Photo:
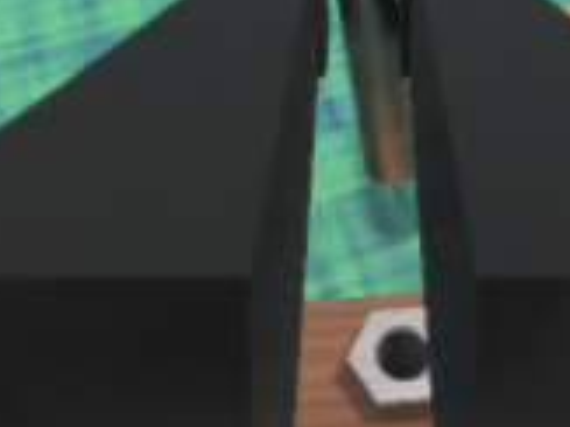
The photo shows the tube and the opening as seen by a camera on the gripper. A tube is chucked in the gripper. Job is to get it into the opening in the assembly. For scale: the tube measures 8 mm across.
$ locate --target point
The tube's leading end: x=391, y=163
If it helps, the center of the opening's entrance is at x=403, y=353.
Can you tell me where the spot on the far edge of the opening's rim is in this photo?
x=403, y=328

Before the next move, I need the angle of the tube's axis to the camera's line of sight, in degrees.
42°

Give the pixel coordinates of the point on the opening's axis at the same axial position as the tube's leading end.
x=409, y=210

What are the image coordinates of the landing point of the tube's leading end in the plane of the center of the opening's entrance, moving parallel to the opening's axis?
x=388, y=309

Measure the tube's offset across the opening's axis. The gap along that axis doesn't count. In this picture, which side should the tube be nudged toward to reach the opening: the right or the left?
It should be nudged toward the right.

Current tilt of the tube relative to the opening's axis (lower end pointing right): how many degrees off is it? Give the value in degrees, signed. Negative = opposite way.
+7

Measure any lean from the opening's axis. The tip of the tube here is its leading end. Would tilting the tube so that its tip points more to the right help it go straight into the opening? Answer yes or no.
no

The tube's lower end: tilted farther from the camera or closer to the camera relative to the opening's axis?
Closer

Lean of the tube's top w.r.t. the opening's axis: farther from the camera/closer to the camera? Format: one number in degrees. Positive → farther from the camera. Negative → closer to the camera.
+9

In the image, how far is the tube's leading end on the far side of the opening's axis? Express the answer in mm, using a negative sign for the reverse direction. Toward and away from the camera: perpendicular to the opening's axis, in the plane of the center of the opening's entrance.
+7.3
